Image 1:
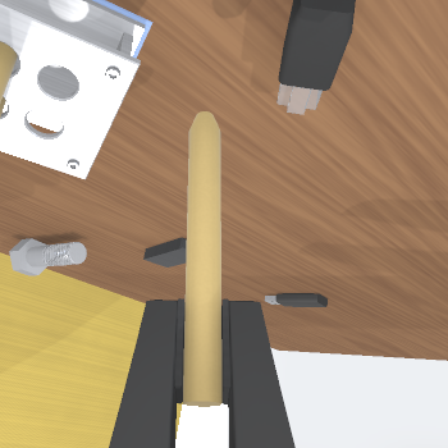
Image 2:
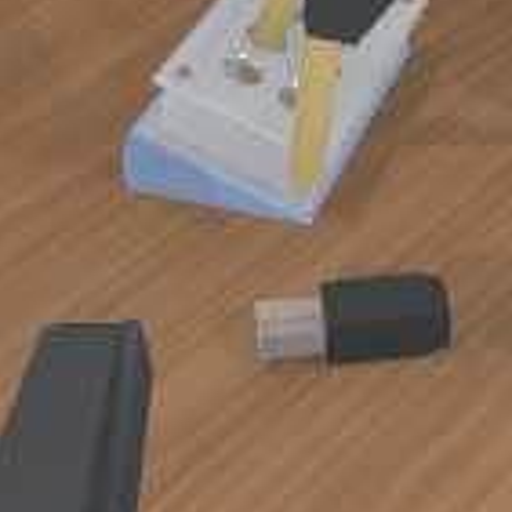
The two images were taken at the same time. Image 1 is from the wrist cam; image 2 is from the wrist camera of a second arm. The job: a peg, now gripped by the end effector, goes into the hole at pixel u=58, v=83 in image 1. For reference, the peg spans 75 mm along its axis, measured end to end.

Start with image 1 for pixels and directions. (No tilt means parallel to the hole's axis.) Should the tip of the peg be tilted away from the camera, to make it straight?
Yes
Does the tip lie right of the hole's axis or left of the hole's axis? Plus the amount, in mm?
Right, 40 mm
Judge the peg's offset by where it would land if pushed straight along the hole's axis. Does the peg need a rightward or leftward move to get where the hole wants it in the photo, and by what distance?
Leftward, 40 mm
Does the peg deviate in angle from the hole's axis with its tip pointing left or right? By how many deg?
Left, 3°
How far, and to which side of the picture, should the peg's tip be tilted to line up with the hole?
3° to the right
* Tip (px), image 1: [204, 116]
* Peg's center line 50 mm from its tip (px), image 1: [203, 292]
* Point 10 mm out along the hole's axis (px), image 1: [51, 106]
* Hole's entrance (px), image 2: [299, 98]
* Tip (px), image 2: [304, 188]
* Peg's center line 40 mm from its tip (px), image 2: [320, 56]
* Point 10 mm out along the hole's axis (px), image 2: [311, 69]
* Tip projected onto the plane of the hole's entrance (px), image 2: [294, 211]
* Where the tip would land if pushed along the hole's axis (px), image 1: [205, 98]
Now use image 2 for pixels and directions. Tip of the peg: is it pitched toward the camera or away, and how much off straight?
Away, 4°
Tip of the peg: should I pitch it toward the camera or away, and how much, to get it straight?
Toward, 4°
